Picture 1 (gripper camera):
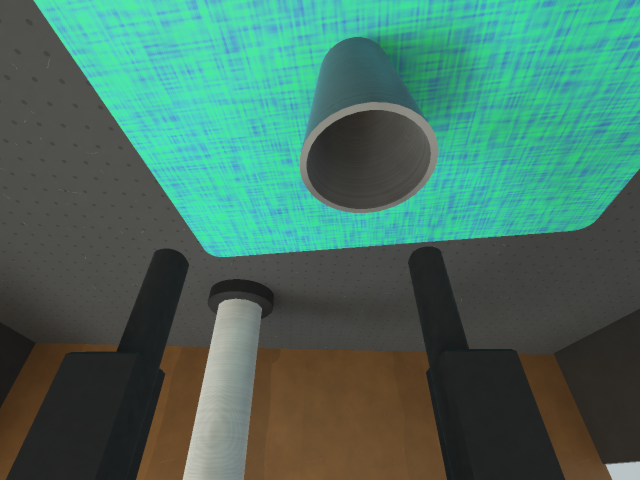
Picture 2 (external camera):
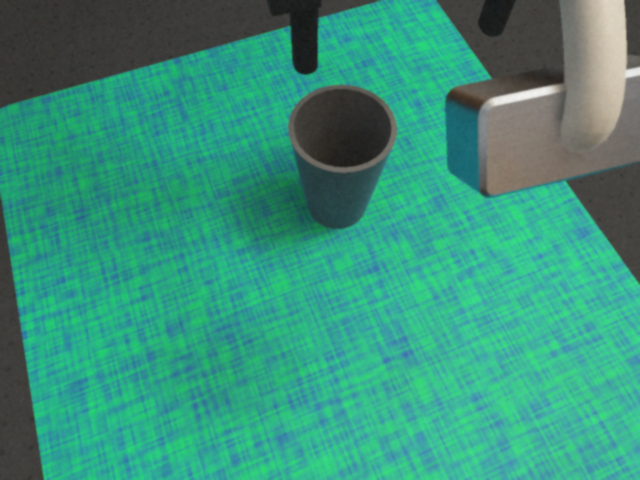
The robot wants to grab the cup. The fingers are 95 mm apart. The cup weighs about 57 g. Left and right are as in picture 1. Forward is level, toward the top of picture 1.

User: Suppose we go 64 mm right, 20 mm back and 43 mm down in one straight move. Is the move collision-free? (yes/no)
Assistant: yes
